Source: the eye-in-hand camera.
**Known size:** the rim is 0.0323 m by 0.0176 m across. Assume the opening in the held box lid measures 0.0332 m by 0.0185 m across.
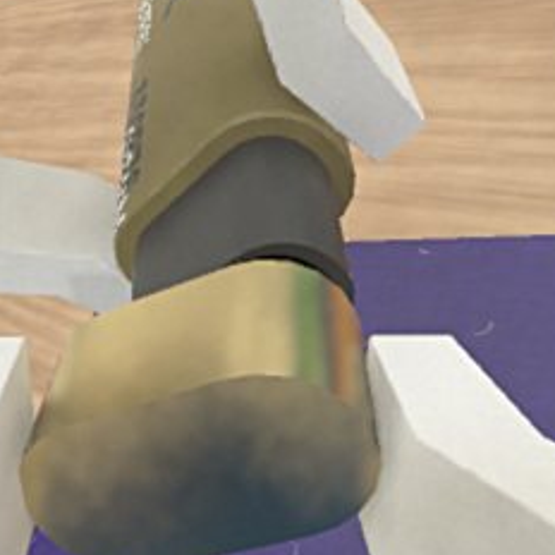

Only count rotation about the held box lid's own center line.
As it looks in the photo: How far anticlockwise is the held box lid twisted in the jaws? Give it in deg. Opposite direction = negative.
25

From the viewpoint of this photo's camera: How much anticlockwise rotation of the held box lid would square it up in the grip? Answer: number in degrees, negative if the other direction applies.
-25

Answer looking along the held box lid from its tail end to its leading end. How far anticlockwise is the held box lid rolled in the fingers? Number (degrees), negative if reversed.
25

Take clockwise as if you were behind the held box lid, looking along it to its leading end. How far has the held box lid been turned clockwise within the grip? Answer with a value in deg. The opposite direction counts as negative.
-25
